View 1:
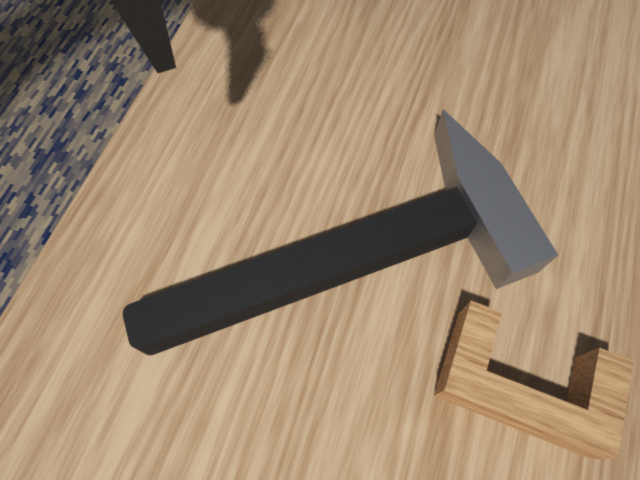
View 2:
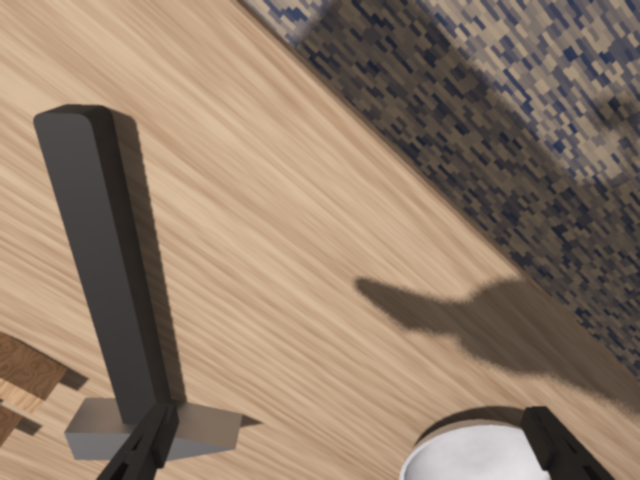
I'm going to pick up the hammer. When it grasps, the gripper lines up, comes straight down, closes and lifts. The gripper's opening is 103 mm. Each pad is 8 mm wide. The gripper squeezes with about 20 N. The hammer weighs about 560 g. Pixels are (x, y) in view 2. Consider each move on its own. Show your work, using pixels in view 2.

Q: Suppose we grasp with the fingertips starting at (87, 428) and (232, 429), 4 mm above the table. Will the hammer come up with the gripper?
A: Way in: clear.
The fingers overlap it by 24 mm from their tips.
They meet a corner or a slope.
That's too steep for friction to hold.
Answer: No

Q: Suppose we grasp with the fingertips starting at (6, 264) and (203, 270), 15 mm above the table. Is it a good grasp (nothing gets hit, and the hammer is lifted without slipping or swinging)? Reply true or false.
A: Way in: clear.
The fingers overlap it by 5 mm from their tips.
Width at the pads: 24 mm
Once gripped, the pads press on it head-on.
Weight: about 560 g
Center of mass: (141, 416), 118 mm horizontally from the middle of where it's gripped
That's more twist than the pads can resist.
Answer: false
